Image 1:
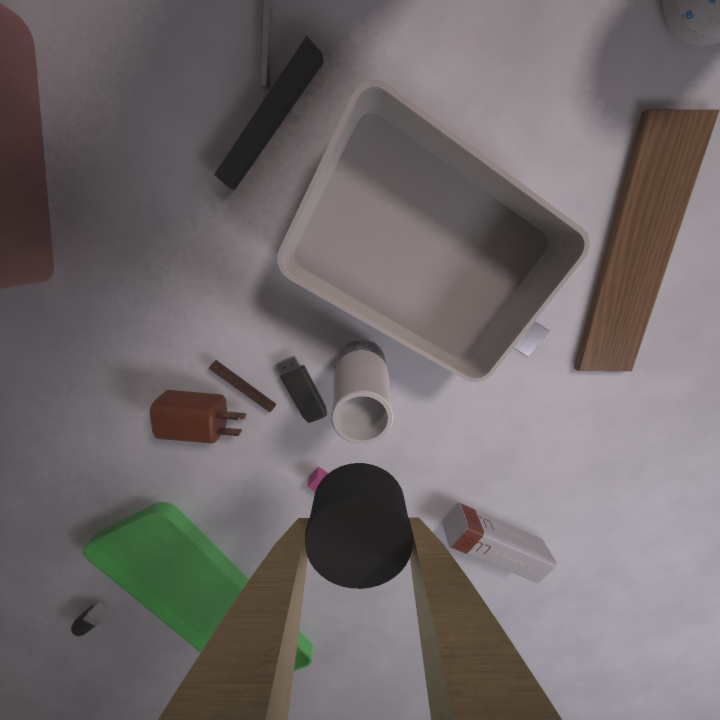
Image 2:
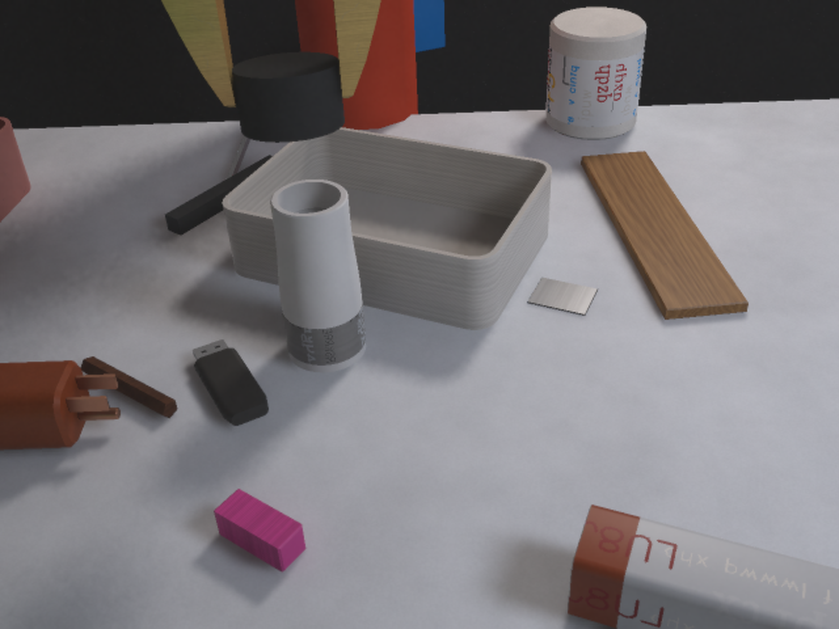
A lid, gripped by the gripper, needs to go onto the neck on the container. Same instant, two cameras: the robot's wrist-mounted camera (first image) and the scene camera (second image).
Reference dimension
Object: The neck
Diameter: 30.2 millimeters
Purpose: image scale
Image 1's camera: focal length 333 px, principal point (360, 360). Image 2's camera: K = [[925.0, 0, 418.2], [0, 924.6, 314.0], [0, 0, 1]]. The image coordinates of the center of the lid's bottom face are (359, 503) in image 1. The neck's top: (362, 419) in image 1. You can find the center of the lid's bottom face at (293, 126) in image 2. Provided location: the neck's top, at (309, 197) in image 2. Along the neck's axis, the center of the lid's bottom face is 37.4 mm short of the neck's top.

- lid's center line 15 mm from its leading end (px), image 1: (358, 530)
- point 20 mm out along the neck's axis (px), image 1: (363, 443)
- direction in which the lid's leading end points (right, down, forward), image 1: [0.00, -0.23, 0.97]
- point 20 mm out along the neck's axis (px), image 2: (303, 150)
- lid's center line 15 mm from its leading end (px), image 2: (287, 83)
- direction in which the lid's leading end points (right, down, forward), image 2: [0.06, 0.88, 0.48]
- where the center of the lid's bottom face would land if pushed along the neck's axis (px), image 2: (305, 218)
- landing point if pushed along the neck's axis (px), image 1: (358, 446)

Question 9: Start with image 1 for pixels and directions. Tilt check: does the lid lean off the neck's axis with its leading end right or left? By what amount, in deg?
0 deg

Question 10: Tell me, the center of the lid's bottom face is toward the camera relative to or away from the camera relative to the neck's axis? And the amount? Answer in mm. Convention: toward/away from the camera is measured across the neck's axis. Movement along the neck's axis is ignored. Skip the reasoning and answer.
15.9 mm away

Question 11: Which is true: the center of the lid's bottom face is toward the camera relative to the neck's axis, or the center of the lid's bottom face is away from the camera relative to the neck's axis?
away

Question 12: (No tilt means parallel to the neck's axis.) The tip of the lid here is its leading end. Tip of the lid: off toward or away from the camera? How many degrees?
Away, 8°

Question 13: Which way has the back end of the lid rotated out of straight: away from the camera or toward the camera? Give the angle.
Toward the camera, 8°

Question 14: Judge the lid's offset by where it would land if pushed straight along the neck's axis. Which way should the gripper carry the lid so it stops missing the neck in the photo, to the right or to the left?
It should carry it to the right.

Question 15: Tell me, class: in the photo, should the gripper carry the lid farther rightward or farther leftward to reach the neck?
It should carry it farther rightward.
